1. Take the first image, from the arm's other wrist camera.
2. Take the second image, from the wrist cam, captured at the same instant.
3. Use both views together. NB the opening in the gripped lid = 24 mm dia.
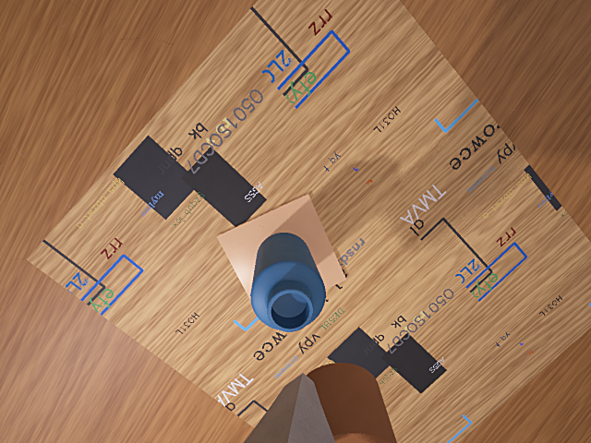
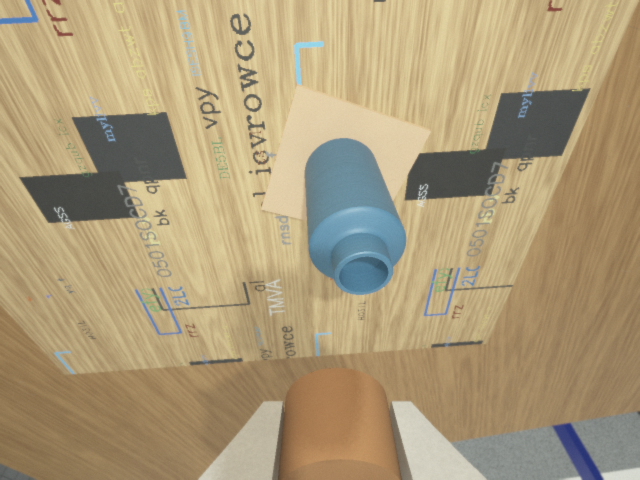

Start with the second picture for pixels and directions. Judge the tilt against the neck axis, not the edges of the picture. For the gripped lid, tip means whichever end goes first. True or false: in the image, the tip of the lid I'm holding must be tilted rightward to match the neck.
False
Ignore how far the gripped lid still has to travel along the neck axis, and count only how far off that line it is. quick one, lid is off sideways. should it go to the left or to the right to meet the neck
to the right
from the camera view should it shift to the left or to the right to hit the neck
to the right
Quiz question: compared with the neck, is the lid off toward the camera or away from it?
Away from it
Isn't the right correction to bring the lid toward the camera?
Yes
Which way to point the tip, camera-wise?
Toward the camera.
